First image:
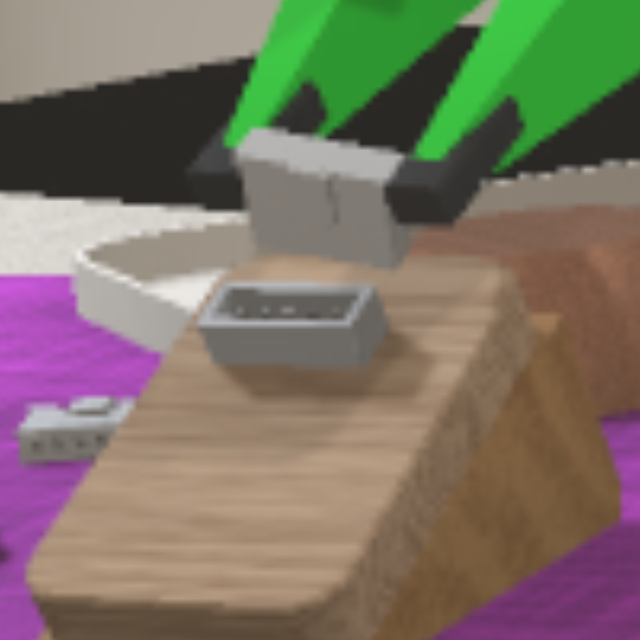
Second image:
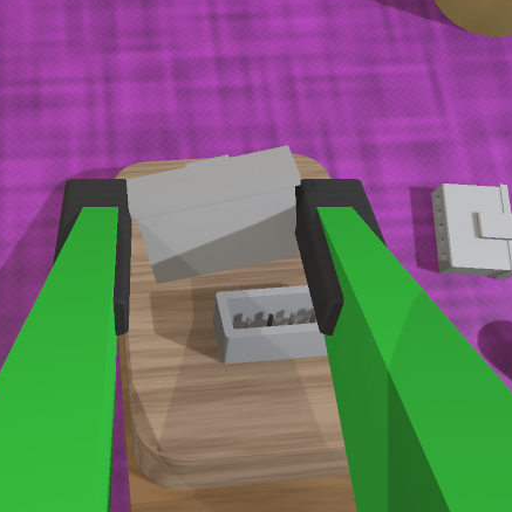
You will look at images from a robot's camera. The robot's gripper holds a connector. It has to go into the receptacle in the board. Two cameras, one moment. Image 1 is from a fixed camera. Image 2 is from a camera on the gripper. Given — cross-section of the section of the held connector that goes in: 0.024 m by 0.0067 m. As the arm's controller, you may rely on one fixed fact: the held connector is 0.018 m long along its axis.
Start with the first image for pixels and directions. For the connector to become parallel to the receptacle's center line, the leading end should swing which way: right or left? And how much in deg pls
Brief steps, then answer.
Leading end at [333, 246]
10 mm back along its center line: [325, 196]
If it were straight, that would be at [313, 195]
The difference has a component of 10.7 px right
At about 6.58 px/mm, that's 10.7 / 6.58 = 1.6 mm
Its back end leans asin(1.6 / 10) = 9° that way, so its leading end points left
Answer: 9° right
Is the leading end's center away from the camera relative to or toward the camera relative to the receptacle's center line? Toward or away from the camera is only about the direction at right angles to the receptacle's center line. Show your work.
The first image: leading end at [333, 246], receptacle at [285, 304]
The second image: leading end at [223, 257], receptacle at [294, 308]
Let g be the gap along the axis, d the offset away from the first image's camera, and s the offset to the right in the first image
s ≈ 10.3 mm
In the first image it looks 5.6 mm out along the axis: 0.83 g + 0.55 d - 0.01 s = 5.6
In the second image it looks -13.6 mm across the axis (right is positive): 0.89 d - 0.45 s = -13.6
Solving: g = 13.5 mm, d = -10.1 mm
Answer: Toward
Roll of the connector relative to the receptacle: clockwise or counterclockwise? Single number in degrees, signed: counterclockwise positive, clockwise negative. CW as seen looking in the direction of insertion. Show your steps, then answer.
Across its leading end, its midline runs from [263, 232] to [404, 259]
Matched to the receptacle, that would run from [262, 233] to [404, 259]
So it's rolled about 1° clockwise
Answer: -1
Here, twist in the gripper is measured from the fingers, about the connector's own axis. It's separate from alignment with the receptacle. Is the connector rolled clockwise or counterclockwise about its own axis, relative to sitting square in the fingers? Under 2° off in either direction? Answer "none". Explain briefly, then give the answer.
Across its leading end, its midline runs from [263, 232] to [404, 259]
Square in the fingers, that would run from [266, 228] to [401, 263]
So it's rolled about 5° counterclockwise
Answer: Counterclockwise
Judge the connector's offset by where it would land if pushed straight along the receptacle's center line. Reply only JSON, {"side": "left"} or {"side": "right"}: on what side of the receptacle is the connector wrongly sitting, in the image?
{"side": "right"}
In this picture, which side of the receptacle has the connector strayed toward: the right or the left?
It has strayed toward the right.
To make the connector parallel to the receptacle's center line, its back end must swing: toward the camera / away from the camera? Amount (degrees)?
7° away
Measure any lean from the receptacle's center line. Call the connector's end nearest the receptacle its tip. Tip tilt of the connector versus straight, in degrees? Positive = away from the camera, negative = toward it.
+7°
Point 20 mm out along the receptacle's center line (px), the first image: [244, 205]
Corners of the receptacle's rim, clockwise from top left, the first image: [228, 289], [362, 290], [343, 320], [208, 317]
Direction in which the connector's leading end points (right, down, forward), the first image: [0.03, 0.78, 0.63]
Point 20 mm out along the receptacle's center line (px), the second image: [315, 231]
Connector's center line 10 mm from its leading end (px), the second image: [216, 215]
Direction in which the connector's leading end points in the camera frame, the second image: [0.20, 0.68, 0.70]
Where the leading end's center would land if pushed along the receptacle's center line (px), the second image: [217, 306]
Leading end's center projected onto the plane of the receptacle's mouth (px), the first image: [359, 313]
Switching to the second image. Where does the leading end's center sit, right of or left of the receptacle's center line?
Left
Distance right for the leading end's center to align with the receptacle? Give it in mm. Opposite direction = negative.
+14.0
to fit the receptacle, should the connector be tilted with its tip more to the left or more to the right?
left
